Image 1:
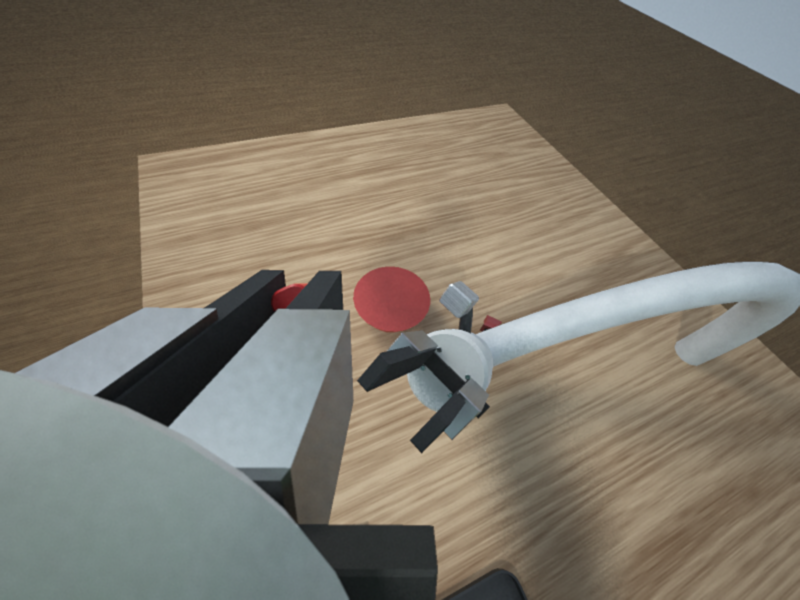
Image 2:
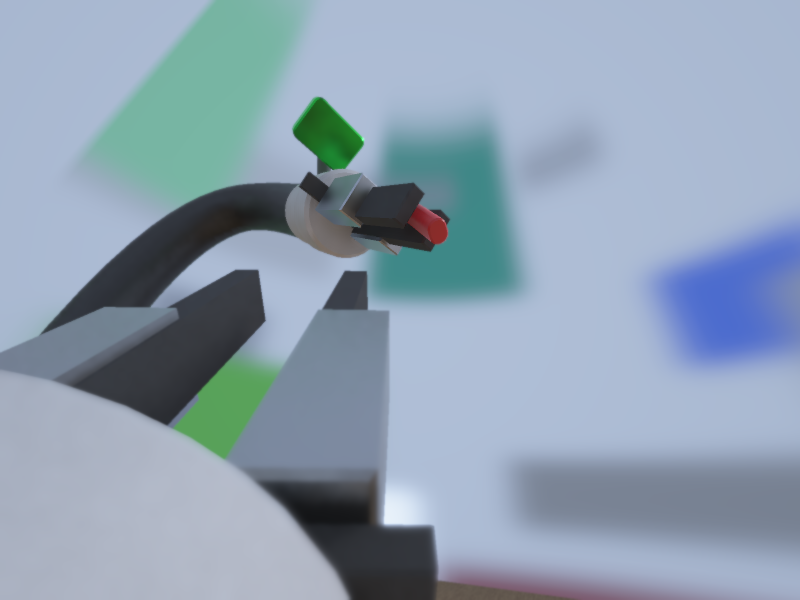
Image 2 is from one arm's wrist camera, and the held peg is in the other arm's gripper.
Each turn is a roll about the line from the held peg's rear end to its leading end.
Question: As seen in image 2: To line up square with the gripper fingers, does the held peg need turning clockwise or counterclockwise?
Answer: Counterclockwise

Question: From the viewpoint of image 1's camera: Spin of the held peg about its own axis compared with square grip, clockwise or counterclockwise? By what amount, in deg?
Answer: Counterclockwise, 26 degrees
